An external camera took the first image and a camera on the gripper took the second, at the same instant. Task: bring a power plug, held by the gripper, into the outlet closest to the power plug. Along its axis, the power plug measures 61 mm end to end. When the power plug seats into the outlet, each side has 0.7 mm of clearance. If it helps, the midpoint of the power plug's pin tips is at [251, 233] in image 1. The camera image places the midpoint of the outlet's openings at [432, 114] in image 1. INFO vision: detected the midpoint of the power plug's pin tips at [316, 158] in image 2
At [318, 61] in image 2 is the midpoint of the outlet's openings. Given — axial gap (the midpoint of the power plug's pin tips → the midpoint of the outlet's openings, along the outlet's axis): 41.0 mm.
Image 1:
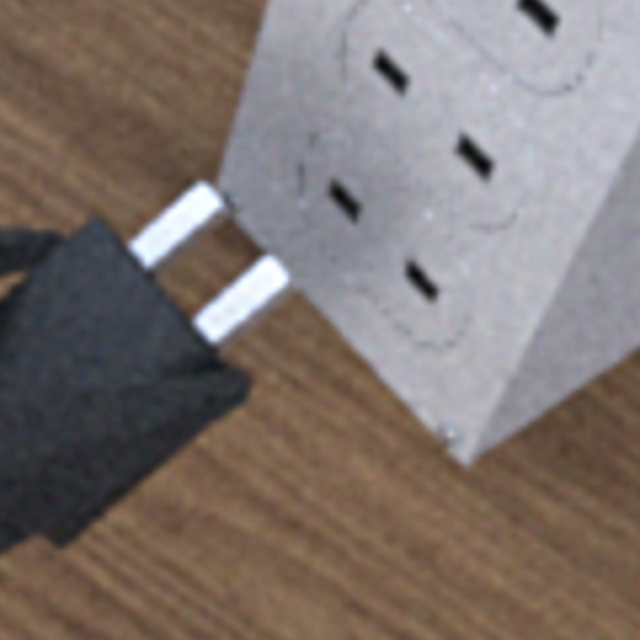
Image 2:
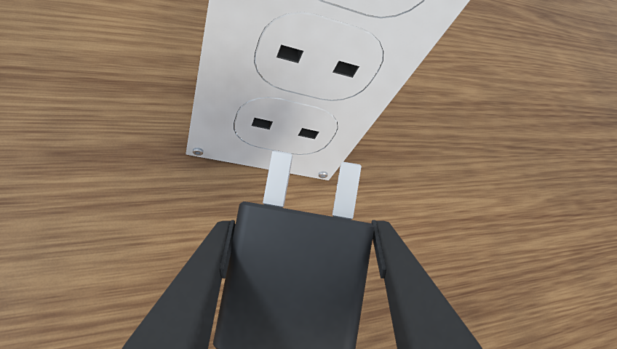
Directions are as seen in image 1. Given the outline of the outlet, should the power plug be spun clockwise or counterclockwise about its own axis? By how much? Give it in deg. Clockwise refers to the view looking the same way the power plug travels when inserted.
Clockwise, 19 degrees
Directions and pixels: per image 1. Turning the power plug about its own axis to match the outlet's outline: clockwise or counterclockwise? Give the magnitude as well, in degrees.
Clockwise, 19 degrees
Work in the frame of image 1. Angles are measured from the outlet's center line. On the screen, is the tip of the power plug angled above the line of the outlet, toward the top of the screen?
Yes
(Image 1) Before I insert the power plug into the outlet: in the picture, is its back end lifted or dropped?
Dropped
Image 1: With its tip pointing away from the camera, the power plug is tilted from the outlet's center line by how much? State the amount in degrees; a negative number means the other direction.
-26
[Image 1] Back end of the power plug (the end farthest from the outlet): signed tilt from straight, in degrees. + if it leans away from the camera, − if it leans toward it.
26°
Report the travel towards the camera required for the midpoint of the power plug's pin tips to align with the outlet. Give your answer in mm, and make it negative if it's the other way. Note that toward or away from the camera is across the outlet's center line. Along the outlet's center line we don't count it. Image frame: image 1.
2.6
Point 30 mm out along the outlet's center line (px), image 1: [303, 195]
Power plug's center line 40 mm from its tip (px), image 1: [74, 384]
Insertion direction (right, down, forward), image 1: [0.82, -0.50, 0.30]
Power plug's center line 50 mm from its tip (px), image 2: [289, 317]
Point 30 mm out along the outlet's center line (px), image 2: [320, 126]
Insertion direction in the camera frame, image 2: [0.00, -0.86, 0.52]
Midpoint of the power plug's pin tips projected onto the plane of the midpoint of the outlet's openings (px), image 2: [315, 67]
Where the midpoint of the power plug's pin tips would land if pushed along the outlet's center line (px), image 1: [428, 122]
